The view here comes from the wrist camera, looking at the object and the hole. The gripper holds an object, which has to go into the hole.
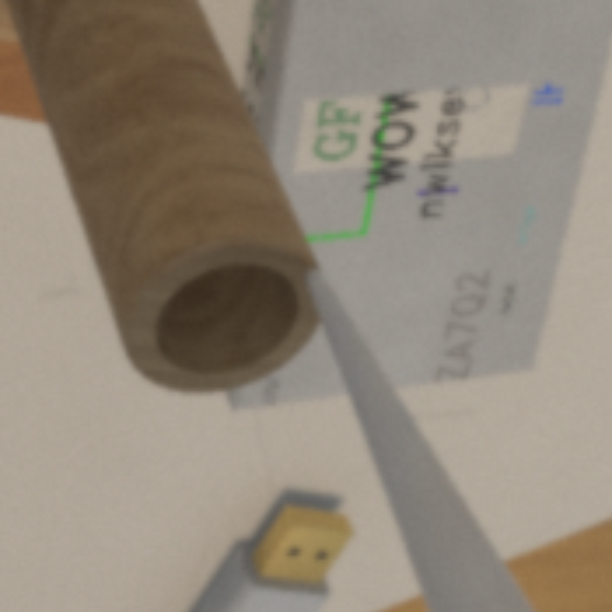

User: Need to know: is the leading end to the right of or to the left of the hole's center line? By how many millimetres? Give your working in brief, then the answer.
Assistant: Leading end at [314, 276], hole at [227, 320]
Gap along the axis ≈ 0.2 mm
Pushed straight in, it lands at [313, 274]
Its miss has a component of 96.5 px right
Scale that way ≈ 13.72 px/mm
Offset = 96.5 / 13.72 = 7.0 mm
=> right, 7.0 mm
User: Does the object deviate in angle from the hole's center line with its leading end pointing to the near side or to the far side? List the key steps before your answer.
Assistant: Leading end at [314, 276]
30 mm back along its center line: [445, 544]
If it were straight, that would be at [446, 571]
The difference has a component of 24.3 px to the near side
At about 9.49 px/mm, that's 24.3 / 9.49 = 2.6 mm
Its back end leans asin(2.6 / 30) = 5° that way, so its leading end points to the far side
=> far side
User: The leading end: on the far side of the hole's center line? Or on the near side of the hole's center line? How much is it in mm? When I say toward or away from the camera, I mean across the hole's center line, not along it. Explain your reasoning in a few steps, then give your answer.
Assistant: Leading end at [314, 276], hole at [227, 320]
Gap along the axis ≈ 0.2 mm
Pushed straight in, it lands at [313, 274]
Its miss has a component of 8.4 px to the near side
Scale that way ≈ 9.54 px/mm
Offset = 8.4 / 9.54 = 0.9 mm
=> near side, 0.9 mm
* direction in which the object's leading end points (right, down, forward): [-0.41, -0.52, 0.75]
